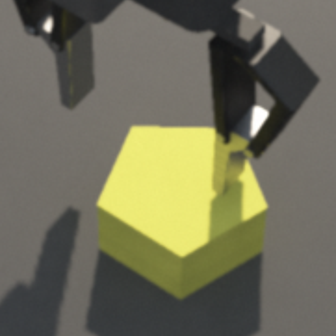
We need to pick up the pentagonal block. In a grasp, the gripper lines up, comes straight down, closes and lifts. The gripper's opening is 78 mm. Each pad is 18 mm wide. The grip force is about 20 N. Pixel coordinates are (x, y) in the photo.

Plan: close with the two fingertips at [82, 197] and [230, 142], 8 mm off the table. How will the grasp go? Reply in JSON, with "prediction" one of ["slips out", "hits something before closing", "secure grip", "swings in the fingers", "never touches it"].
{"prediction": "slips out"}
